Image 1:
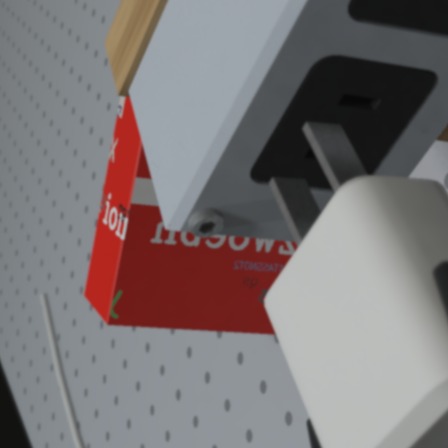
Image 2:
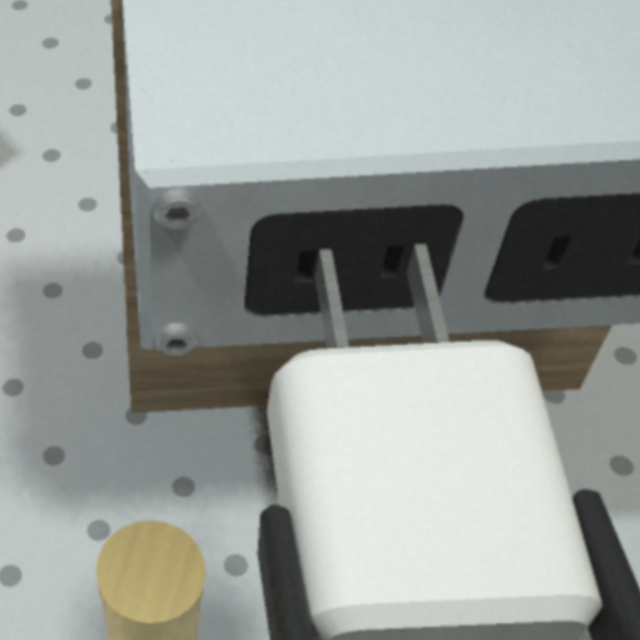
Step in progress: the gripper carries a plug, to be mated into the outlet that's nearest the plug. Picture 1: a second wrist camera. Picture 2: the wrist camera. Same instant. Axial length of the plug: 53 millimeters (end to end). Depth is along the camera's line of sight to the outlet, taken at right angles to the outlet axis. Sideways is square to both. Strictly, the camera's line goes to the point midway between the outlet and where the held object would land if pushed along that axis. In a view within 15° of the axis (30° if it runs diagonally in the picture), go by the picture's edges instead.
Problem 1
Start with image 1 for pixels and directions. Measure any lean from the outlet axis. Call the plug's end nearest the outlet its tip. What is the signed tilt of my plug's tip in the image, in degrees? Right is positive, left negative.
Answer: -3°

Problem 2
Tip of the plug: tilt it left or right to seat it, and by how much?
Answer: Right by 3°

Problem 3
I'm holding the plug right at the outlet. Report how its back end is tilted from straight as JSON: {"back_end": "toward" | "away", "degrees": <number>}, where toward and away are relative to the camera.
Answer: {"back_end": "away", "degrees": 3}

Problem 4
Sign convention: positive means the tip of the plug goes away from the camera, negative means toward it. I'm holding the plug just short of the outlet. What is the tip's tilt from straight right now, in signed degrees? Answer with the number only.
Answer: -3

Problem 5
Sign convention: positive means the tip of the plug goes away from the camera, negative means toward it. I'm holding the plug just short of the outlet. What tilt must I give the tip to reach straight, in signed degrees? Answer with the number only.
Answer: 3

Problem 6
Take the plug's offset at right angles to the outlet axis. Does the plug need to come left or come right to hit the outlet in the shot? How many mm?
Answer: Right, 7.3 mm

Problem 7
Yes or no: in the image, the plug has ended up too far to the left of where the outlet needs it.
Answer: Yes

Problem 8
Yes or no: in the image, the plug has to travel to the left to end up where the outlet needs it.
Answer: No

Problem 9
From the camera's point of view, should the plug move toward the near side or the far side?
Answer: Toward the far side.
